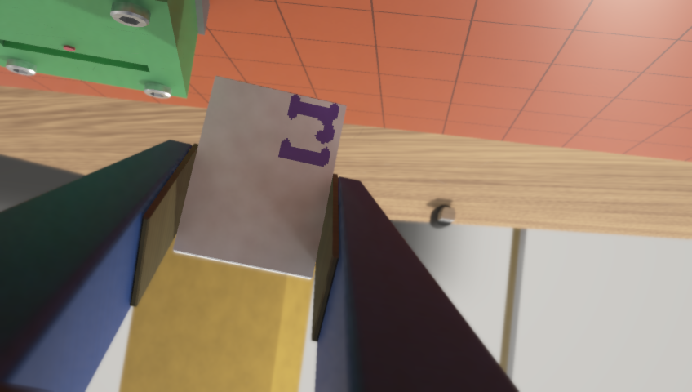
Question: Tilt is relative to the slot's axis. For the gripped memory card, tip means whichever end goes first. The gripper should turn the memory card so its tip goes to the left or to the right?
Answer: So the tip goes to the left.

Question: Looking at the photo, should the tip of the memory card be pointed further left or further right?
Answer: It should be pointed further left.

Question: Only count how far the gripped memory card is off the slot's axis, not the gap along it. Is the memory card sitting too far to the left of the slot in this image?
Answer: No

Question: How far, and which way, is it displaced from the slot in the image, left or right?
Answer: 37 mm right

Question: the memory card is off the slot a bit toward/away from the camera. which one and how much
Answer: toward, 12 mm

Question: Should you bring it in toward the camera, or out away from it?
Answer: Out away from it

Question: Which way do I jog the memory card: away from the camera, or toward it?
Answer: away

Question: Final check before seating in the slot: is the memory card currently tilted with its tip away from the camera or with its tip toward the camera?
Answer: It is tilted with its tip 4° away from the camera.

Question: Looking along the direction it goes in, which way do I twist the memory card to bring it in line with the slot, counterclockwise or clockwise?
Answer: Twist it 3° clockwise.

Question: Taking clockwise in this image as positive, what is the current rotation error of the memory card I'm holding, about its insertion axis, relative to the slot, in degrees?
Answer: -3°

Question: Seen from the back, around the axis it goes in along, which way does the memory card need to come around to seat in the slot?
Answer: Clockwise
